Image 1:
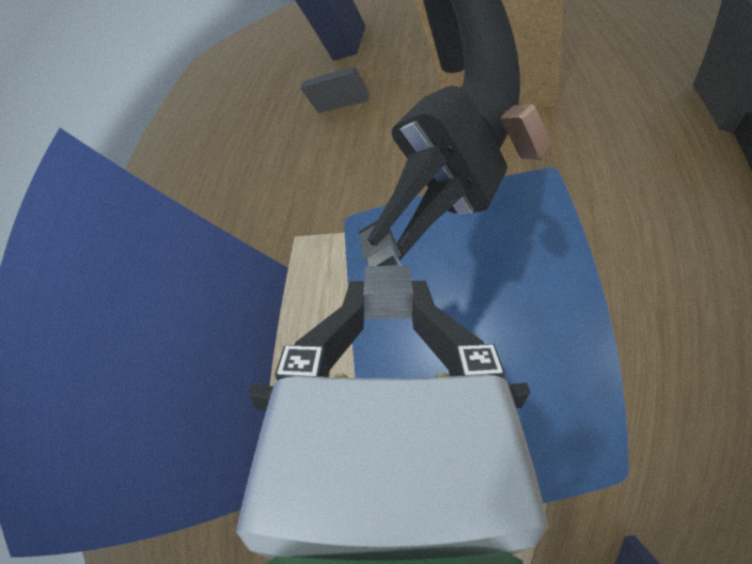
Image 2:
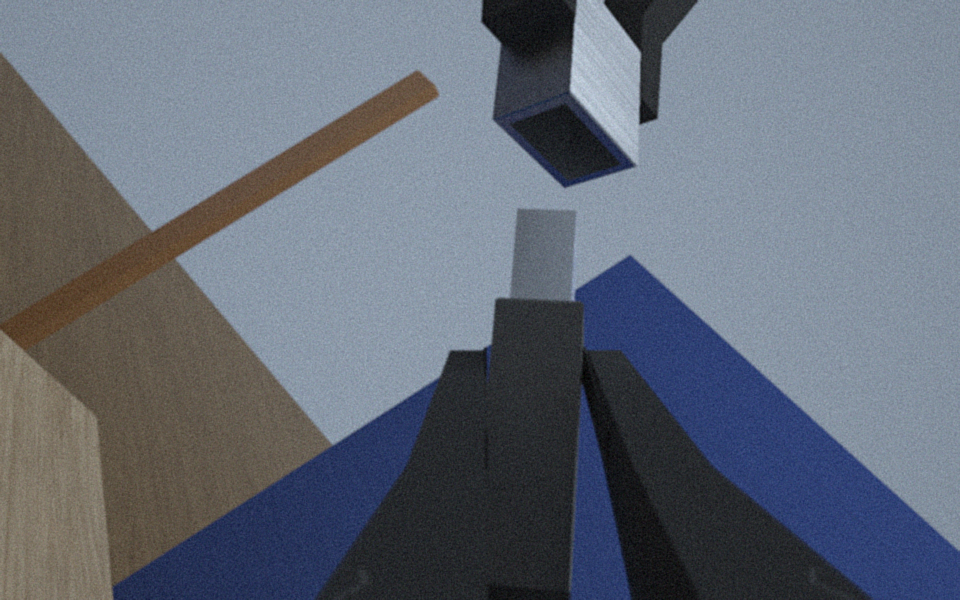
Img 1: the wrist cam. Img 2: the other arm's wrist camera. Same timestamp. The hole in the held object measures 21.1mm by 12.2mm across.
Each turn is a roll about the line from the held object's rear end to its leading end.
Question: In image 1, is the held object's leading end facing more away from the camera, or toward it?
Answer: Away
